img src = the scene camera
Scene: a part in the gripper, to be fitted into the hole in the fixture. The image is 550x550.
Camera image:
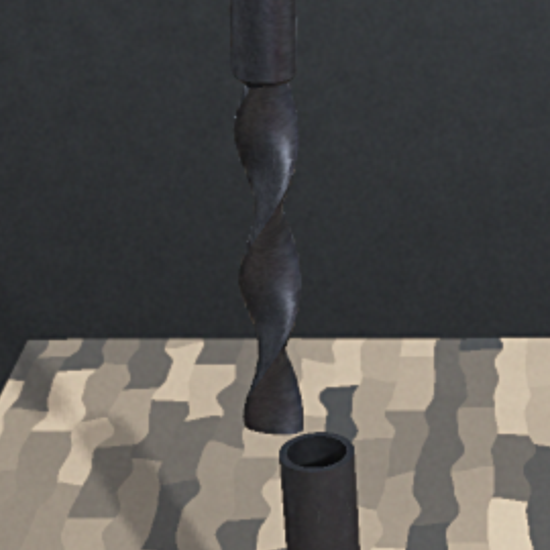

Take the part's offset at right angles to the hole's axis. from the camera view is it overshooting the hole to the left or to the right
to the left

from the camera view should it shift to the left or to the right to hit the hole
to the right

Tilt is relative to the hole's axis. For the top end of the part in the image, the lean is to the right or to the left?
right

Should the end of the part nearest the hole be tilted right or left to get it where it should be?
right

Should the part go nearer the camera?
No

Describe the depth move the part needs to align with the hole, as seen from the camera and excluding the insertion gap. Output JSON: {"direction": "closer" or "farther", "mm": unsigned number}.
{"direction": "farther", "mm": 5.4}
